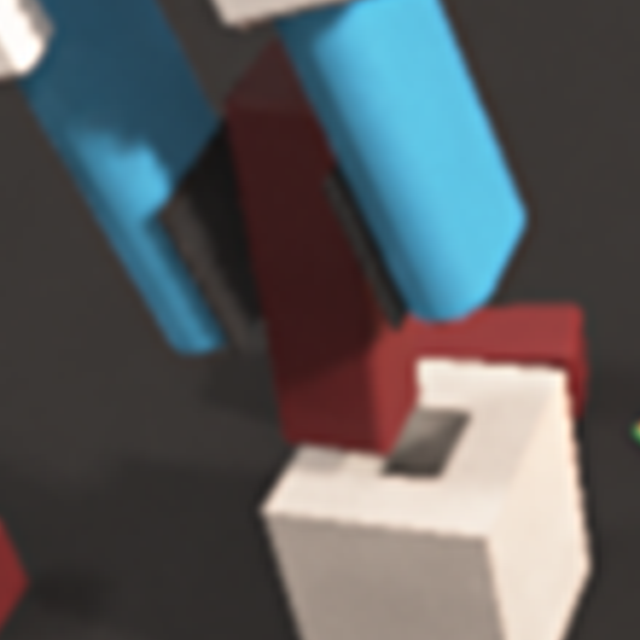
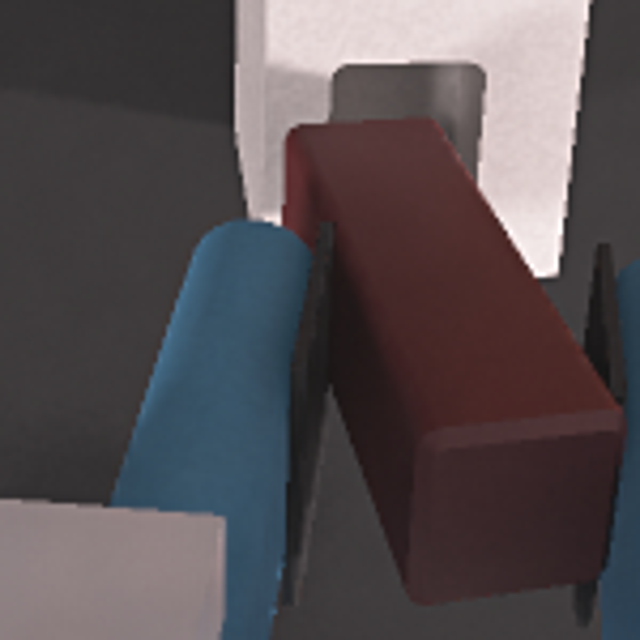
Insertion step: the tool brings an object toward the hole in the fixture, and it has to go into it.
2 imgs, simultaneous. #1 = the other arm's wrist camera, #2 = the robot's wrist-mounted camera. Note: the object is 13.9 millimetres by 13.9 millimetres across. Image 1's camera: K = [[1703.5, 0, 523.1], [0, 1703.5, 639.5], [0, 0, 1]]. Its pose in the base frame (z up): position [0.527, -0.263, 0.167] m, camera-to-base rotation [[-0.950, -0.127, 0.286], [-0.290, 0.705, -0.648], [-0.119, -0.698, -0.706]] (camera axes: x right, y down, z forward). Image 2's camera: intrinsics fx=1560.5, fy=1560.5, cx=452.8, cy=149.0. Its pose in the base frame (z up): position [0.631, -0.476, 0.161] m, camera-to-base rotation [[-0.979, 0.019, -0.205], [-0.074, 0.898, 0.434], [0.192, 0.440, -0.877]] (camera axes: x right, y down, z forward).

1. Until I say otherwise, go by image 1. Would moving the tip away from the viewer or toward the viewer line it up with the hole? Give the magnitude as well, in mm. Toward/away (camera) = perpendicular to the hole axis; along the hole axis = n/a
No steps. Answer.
0.2 mm away
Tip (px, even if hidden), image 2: [358, 187]
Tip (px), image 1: [354, 421]
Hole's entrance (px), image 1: [405, 440]
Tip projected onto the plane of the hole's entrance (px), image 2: [351, 163]
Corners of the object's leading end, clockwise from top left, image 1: [326, 384], [416, 398], [383, 459], [290, 443]
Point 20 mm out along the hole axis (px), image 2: [447, 242]
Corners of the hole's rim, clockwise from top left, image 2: [331, 63], [487, 62], [475, 201], [325, 204]
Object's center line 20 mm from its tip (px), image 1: [335, 284]
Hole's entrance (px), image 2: [405, 134]
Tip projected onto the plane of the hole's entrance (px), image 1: [361, 450]
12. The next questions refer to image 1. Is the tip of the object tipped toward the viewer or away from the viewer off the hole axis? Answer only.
Away
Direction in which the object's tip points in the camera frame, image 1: [0.04, 0.69, 0.72]
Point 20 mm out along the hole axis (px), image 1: [376, 307]
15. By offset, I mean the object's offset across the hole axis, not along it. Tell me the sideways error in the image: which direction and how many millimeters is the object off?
Left, 5.6 mm
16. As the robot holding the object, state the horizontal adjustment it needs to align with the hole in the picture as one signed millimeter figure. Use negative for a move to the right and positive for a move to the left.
-5.6 mm
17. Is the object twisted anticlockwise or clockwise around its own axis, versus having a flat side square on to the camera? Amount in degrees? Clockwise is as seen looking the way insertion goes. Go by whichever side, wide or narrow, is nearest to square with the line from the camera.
26° clockwise
